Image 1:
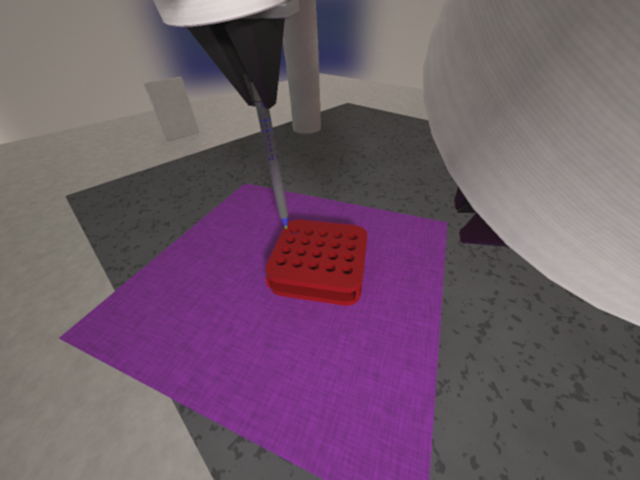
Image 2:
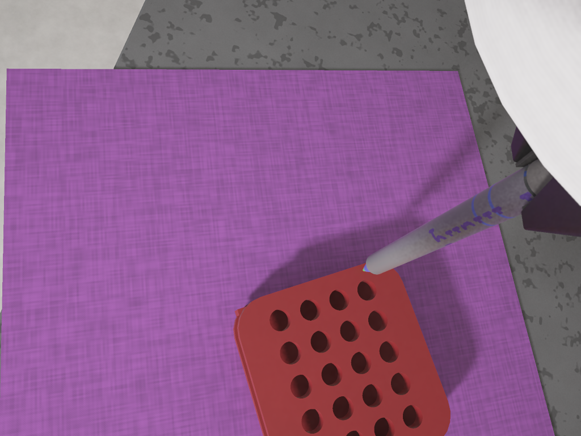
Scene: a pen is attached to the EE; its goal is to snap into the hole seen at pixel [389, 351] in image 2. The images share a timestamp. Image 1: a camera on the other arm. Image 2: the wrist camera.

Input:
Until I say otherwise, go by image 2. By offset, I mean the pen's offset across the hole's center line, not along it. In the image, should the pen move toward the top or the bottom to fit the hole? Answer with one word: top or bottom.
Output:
bottom
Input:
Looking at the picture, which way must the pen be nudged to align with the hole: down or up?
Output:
Down
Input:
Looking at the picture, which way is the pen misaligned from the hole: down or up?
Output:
Up
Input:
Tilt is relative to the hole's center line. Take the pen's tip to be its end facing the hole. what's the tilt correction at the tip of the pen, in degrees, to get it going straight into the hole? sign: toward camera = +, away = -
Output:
+3.5°
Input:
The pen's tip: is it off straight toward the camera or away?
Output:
Away, by 3.5°.
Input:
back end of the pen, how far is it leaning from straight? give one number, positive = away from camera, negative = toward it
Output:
-3.5°
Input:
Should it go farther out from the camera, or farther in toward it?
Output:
Farther out from the camera, 4.4 mm.
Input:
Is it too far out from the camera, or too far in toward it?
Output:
Too far in toward the camera, 4.4 mm.
